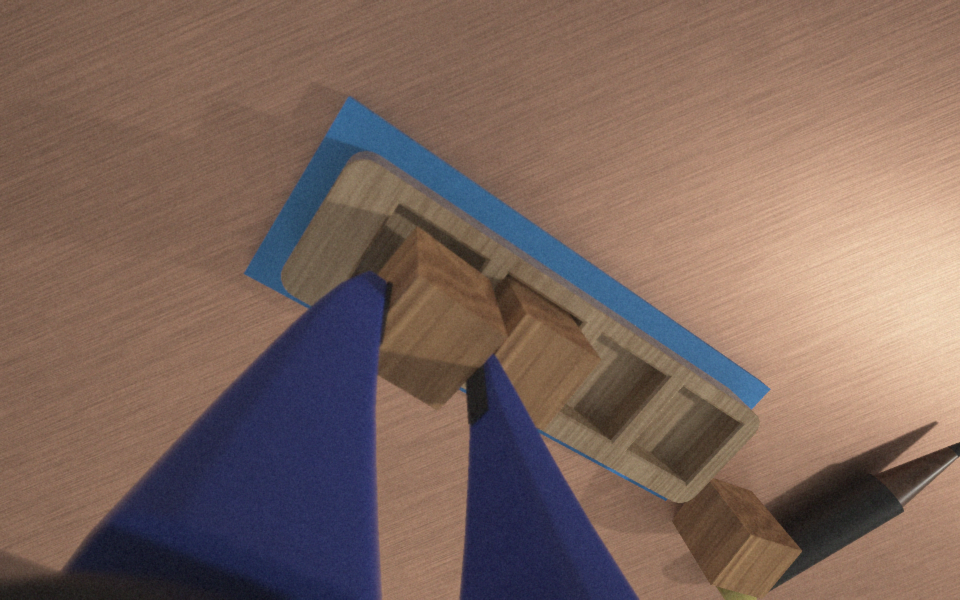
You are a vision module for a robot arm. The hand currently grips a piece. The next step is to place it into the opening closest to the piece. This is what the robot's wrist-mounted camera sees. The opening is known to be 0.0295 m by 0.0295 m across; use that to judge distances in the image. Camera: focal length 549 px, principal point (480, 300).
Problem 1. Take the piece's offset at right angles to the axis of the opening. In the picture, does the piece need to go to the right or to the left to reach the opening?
It needs to go to the left.

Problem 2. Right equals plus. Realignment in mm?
-2.5 mm

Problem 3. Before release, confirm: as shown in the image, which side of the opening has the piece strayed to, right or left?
Right

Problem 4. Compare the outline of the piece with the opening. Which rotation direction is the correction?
Counterclockwise

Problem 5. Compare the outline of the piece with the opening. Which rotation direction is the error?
Clockwise

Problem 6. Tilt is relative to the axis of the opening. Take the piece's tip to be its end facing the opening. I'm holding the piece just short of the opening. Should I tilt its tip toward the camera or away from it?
Away from the camera.

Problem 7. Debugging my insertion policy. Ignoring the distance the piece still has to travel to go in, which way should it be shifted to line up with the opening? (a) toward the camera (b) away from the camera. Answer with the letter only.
a

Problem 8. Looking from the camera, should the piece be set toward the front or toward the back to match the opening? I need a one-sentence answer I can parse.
It should be set toward the front.
